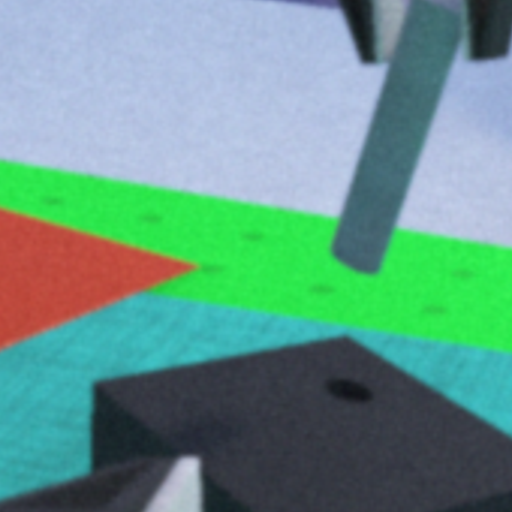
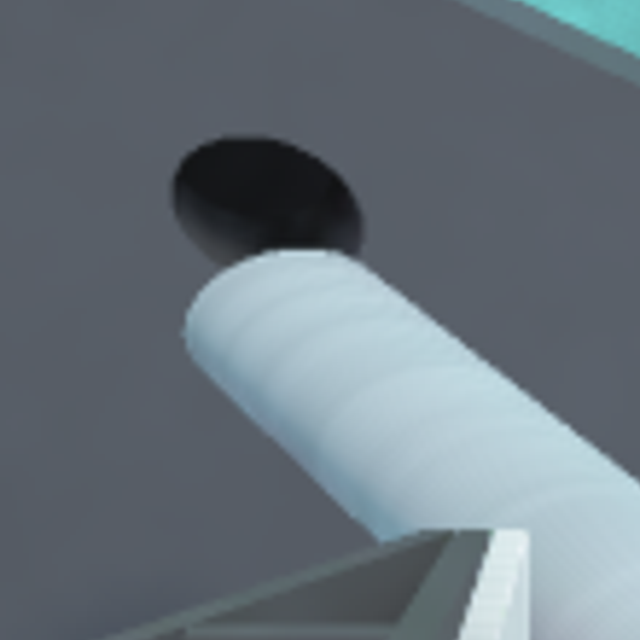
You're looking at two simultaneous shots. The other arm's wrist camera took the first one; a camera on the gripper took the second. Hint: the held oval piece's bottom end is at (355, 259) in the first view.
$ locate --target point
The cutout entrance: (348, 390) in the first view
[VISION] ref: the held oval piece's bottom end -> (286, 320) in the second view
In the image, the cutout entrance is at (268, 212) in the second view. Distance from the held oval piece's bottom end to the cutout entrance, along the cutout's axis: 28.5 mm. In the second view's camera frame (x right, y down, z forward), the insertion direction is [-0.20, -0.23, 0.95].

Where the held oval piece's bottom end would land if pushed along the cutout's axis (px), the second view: (254, 218)
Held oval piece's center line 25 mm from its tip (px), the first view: (390, 153)
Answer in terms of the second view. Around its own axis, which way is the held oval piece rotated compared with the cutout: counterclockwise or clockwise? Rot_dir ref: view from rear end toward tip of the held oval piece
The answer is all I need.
Counterclockwise
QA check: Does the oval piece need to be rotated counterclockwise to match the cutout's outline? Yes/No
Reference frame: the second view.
No
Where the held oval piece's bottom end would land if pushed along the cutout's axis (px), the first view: (344, 390)
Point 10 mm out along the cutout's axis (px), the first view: (352, 345)
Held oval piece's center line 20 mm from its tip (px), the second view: (434, 448)
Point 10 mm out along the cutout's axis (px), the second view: (279, 244)
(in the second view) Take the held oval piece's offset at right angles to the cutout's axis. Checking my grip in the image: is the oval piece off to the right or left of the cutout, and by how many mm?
Left, 0.9 mm
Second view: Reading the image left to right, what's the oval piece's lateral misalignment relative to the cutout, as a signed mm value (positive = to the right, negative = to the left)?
-0.9 mm
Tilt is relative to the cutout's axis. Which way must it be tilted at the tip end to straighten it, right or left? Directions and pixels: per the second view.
right
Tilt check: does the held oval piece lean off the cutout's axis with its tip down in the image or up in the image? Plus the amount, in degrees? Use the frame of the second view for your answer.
7° up
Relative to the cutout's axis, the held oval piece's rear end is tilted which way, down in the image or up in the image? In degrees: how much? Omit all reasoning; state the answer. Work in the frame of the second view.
7° down
